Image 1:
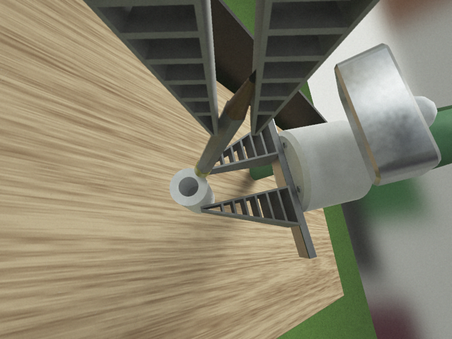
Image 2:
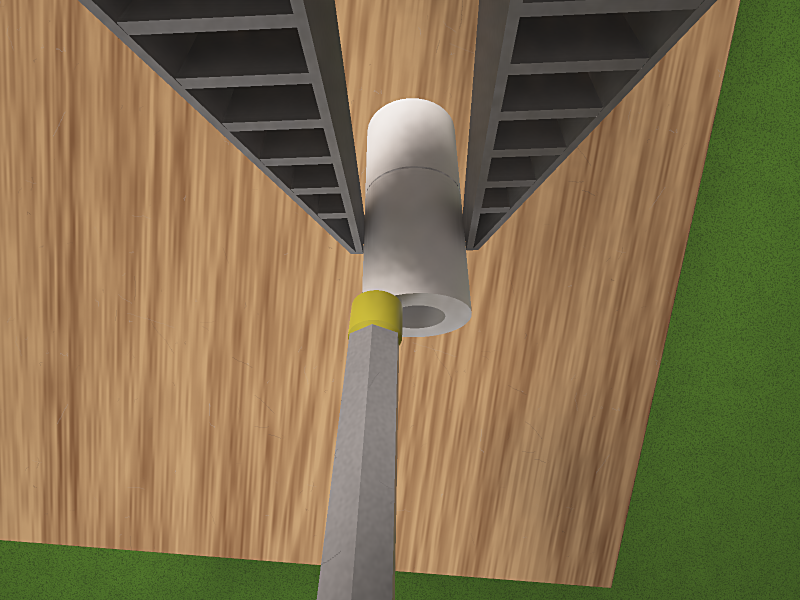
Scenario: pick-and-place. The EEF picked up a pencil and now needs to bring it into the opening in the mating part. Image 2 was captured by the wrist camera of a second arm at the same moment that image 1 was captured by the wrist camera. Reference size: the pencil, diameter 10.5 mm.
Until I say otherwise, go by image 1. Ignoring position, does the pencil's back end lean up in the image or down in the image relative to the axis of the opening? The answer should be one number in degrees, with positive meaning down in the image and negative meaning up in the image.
-5
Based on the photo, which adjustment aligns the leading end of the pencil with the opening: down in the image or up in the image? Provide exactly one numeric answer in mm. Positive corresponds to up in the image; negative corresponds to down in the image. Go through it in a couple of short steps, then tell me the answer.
Leading end at (201, 170), opening at (188, 186)
Gap along the axis ≈ 1.5 mm
Pushed straight in, it lands at (202, 171)
Its miss has a component of 15.1 px up in the image
Scale that way ≈ 1.46 px/mm
Offset = 15.1 / 1.46 = 10.3 mm
=> -10.3
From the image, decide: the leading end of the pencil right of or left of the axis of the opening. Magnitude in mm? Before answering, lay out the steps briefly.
Leading end at (201, 170), opening at (188, 186)
Gap along the axis ≈ 1.5 mm
Pushed straight in, it lands at (202, 171)
Its miss has a component of 12.9 px right
Scale that way ≈ 1.49 px/mm
Offset = 12.9 / 1.49 = 8.7 mm
=> 8.7 mm right
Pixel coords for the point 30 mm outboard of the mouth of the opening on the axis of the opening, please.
(178, 175)
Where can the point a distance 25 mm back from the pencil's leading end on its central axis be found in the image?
(209, 156)
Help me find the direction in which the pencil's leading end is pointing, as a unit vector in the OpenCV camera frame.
[-0.28, 0.34, 0.90]
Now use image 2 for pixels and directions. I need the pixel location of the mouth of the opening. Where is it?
(416, 317)
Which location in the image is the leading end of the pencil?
(377, 304)
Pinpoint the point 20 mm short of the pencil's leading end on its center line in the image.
(371, 387)
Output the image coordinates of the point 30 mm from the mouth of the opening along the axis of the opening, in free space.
(420, 455)
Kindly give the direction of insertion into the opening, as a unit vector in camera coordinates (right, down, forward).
[-0.02, -0.89, 0.45]
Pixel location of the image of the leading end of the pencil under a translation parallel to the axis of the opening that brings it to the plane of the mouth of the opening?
(377, 298)
